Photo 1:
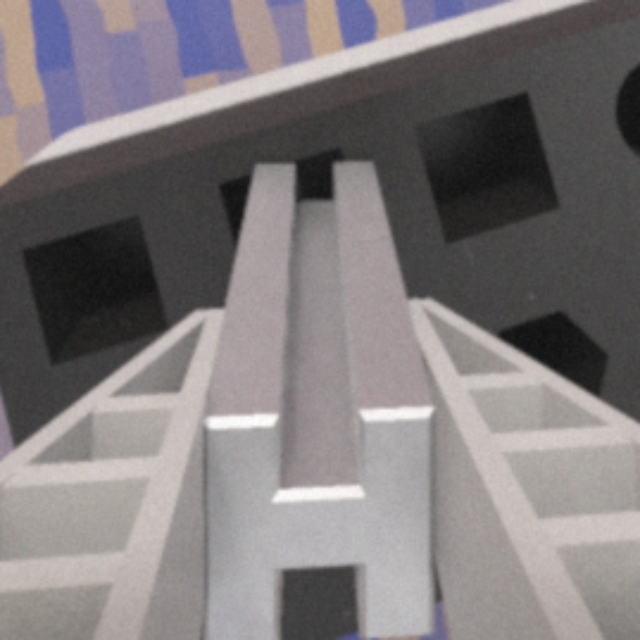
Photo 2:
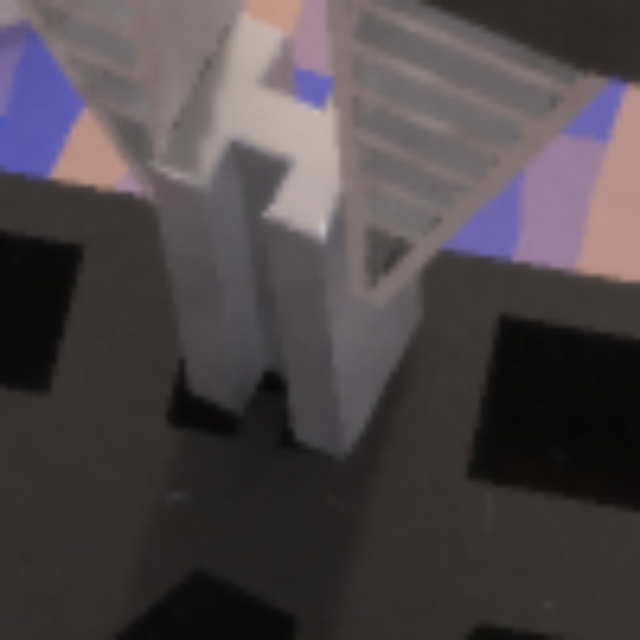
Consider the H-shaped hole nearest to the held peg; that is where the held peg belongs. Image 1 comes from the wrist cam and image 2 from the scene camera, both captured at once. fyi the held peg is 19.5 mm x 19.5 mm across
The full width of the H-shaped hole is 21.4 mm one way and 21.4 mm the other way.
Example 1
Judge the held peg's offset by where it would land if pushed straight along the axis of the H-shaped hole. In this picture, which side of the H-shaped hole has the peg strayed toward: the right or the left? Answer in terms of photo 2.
It has strayed toward the right.
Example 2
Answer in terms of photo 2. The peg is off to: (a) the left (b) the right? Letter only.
b
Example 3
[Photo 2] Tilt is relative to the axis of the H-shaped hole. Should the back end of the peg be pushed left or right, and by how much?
Right, 3°
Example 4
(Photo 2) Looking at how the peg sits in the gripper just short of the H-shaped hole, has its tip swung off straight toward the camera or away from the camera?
Its tip has swung 3° away from the camera.
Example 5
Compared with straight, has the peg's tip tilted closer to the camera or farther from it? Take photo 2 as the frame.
Farther from the camera.
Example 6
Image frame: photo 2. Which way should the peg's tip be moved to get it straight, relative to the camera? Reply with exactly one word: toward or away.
toward
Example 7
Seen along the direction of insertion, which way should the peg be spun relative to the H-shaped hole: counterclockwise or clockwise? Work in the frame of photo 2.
It should be spun counterclockwise.
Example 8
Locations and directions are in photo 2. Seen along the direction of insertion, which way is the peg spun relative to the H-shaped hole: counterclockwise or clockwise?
It's spun clockwise.
